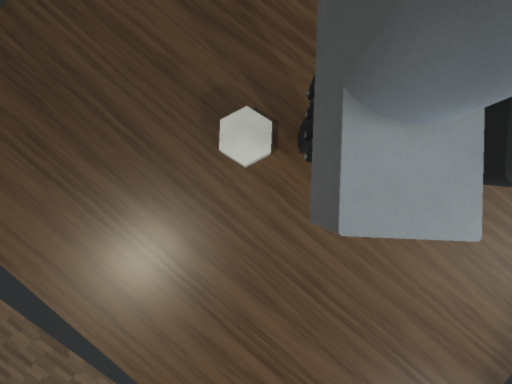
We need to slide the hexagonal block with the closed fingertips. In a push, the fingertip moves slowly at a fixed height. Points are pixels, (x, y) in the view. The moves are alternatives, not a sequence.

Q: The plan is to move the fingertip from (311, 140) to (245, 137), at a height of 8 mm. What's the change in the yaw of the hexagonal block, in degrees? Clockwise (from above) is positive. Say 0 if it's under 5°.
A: 0

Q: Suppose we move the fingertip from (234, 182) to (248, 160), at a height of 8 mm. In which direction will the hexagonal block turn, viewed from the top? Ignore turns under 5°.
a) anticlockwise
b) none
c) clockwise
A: a

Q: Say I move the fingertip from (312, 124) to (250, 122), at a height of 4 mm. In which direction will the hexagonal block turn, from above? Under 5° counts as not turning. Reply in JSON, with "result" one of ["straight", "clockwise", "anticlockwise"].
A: {"result": "anticlockwise"}

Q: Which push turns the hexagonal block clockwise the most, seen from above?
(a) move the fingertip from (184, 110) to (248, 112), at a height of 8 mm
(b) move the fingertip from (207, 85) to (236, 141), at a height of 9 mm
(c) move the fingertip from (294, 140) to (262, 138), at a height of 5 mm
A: (a)

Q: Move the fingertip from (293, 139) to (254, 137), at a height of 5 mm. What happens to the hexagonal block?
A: It slides along with almost no turn.

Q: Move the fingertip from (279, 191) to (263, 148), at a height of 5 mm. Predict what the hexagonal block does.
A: It slides, and turns counterclockwise by about 20° (seen from above).
